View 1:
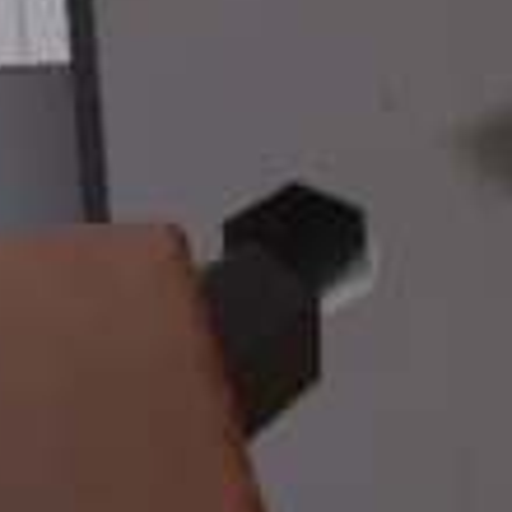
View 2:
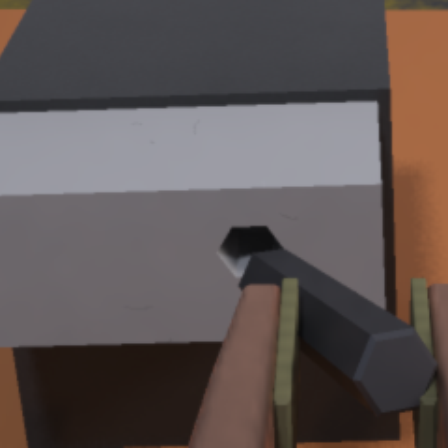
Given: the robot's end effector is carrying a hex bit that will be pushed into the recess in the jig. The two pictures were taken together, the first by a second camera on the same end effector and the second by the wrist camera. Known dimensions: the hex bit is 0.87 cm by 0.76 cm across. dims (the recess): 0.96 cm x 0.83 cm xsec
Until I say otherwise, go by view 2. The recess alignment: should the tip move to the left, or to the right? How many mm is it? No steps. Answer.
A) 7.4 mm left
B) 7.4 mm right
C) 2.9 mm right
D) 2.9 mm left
D
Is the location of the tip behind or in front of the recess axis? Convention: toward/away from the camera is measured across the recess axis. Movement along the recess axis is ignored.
in front
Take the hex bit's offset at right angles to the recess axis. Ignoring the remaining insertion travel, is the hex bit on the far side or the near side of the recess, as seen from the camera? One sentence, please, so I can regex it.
It is on the near side.
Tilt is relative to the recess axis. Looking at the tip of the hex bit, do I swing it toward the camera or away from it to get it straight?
Toward
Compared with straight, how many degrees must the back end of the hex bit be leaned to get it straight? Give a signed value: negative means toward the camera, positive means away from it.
+28.1°
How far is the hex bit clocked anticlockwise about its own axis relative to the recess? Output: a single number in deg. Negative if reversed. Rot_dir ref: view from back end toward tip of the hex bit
-1.5
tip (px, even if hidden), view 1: [256, 322]
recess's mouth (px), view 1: [298, 254]
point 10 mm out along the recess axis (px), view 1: [316, 369]
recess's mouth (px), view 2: [251, 251]
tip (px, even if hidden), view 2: [269, 279]
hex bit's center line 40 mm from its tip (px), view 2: [372, 355]
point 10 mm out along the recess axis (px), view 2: [245, 298]
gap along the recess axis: 10.3 mm
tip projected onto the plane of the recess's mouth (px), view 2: [274, 232]
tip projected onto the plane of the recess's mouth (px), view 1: [241, 206]
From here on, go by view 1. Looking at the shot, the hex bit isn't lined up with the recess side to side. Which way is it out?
Left
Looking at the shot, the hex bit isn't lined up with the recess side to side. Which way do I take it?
Right
